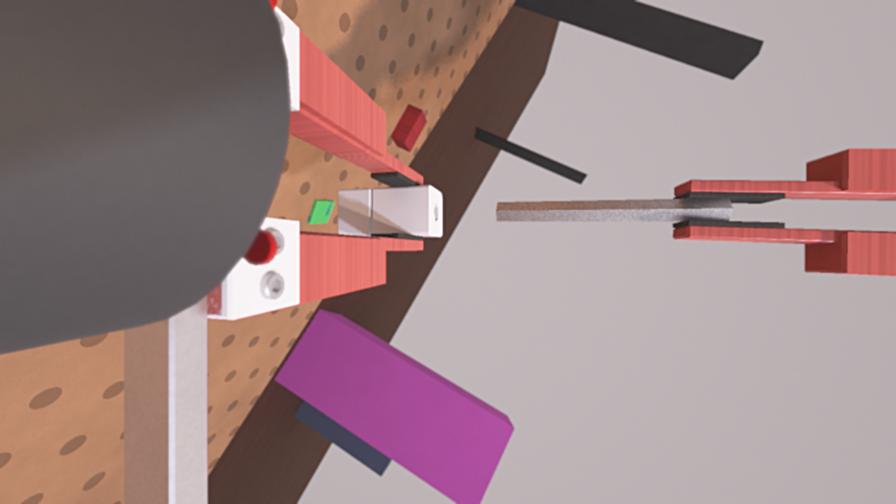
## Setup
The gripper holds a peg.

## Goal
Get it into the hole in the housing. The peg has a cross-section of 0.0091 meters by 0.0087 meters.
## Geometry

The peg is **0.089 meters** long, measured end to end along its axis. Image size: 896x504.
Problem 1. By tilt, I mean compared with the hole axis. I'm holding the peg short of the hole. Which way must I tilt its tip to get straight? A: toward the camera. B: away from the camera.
A
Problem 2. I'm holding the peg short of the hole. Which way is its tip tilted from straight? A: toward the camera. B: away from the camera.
B
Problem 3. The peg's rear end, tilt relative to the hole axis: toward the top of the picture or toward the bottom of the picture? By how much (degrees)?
Down, 1°
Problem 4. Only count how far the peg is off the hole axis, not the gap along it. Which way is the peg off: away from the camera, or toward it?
away
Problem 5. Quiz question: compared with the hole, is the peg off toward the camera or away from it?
Away from it
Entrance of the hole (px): (436, 212)
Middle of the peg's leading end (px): (497, 212)
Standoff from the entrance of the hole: 28.5 mm
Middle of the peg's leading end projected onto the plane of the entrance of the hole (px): (438, 213)
